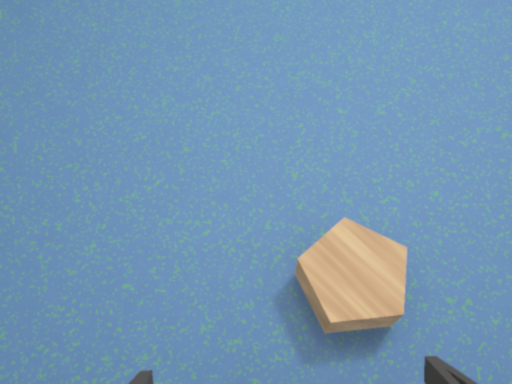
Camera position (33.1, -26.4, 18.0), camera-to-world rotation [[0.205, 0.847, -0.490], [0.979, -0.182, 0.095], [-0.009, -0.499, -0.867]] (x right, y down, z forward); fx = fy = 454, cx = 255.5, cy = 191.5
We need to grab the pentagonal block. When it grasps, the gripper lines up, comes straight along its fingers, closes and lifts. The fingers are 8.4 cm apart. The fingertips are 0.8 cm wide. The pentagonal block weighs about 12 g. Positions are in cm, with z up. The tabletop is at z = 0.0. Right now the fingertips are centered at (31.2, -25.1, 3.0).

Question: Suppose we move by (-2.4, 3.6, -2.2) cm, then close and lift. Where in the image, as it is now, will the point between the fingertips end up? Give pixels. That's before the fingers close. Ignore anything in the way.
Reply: (361, 297)

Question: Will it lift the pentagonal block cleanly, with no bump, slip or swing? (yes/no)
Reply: yes

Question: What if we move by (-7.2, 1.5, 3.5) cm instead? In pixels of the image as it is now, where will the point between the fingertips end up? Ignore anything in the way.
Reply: (287, 117)

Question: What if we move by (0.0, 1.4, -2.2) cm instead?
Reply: (323, 376)

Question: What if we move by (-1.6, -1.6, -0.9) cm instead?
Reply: (230, 341)

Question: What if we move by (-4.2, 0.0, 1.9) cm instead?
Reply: (261, 230)

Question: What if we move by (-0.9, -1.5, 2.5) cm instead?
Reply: (233, 339)
